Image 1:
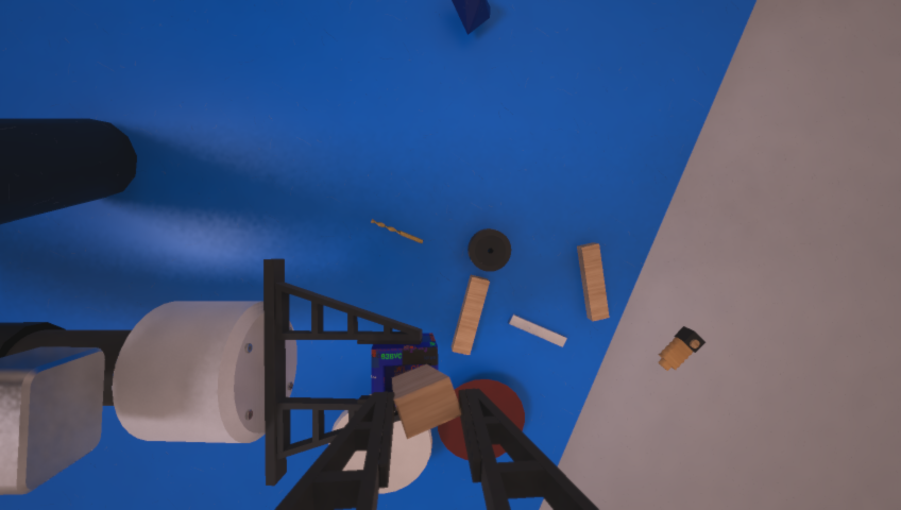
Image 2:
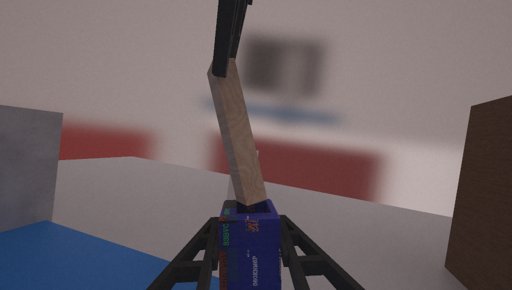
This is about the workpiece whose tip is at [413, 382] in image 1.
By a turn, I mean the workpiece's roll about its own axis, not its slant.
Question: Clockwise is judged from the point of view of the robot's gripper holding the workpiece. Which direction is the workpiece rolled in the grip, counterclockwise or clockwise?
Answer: counterclockwise
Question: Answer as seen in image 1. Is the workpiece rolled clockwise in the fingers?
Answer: no
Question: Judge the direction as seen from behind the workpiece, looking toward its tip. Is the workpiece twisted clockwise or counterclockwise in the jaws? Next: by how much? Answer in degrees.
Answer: counterclockwise, 19°
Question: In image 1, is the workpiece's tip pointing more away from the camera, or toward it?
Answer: away
